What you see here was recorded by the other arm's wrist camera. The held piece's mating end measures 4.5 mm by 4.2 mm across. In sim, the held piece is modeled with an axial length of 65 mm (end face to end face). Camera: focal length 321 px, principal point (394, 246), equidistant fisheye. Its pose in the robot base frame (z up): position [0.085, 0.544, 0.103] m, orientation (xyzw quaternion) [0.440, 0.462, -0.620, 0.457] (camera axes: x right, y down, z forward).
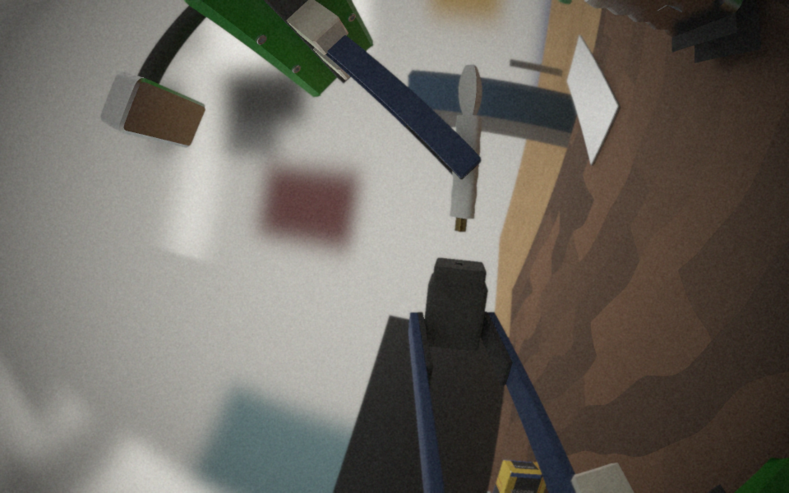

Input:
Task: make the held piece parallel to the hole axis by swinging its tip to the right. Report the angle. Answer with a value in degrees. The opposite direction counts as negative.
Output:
0
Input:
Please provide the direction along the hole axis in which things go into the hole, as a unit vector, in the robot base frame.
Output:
[0.95, -0.30, -0.07]
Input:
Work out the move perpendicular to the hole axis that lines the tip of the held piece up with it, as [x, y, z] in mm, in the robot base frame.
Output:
[0.4, 1.7, -1.3]
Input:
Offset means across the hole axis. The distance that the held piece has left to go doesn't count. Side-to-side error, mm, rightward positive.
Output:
-1.3 mm
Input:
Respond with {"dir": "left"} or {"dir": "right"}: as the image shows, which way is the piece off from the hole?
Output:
{"dir": "left"}
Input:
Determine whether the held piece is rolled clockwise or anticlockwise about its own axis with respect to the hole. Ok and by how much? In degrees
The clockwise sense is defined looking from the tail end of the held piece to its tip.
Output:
Can't tell exactly from this view: probably between 57 degrees clockwise and 17 degrees clockwise. A closer look or another angle would help.
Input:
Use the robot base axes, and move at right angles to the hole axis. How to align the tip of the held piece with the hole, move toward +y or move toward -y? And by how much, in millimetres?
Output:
+y, 1.7 mm
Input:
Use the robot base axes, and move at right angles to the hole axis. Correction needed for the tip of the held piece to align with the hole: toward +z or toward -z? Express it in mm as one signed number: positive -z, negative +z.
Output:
1.3
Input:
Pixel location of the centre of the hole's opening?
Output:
(460, 263)
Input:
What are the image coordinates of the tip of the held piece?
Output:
(460, 231)
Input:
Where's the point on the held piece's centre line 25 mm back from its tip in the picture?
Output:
(466, 165)
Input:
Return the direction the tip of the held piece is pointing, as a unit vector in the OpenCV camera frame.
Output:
[-0.06, 0.97, 0.22]
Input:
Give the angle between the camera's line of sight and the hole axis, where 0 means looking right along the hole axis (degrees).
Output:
79 degrees
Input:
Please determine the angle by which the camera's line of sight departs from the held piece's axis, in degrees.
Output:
81 degrees
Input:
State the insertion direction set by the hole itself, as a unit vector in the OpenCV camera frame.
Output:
[-0.07, 0.98, 0.16]
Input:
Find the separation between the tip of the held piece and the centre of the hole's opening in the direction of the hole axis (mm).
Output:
12.3 mm
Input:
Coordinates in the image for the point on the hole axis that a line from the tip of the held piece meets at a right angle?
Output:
(463, 232)
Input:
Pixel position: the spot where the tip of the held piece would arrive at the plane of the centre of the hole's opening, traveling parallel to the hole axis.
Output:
(457, 262)
